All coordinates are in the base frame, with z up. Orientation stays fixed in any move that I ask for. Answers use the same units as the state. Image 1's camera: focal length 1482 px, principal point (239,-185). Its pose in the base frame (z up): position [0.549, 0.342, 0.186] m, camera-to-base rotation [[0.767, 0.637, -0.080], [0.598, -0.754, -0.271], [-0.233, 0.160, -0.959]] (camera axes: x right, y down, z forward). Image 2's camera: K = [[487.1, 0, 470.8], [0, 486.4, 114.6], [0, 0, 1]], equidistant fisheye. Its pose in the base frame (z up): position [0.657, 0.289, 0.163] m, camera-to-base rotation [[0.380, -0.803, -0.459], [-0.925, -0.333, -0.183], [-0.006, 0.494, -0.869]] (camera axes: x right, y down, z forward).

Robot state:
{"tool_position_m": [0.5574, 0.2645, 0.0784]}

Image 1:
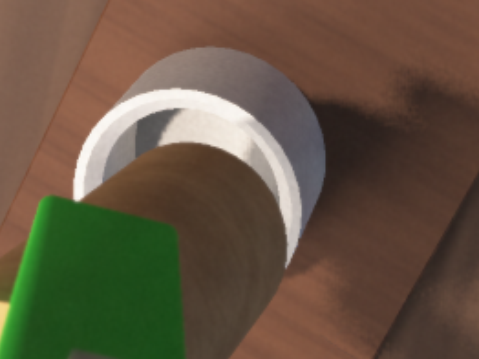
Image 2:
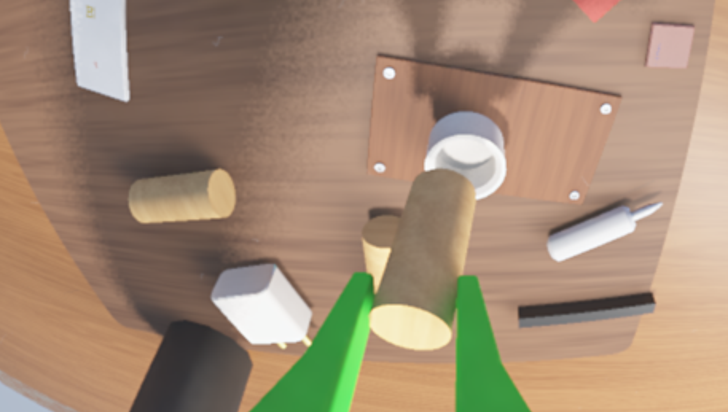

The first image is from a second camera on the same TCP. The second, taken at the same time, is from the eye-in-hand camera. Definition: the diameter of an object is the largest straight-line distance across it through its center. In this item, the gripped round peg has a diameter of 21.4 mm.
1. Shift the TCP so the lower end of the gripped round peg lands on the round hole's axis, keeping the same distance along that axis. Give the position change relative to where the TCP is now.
[-0.0019, -0.0079, 0.0000]
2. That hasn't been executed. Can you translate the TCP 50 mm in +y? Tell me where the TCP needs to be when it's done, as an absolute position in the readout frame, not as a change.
[0.5574, 0.3145, 0.0784]
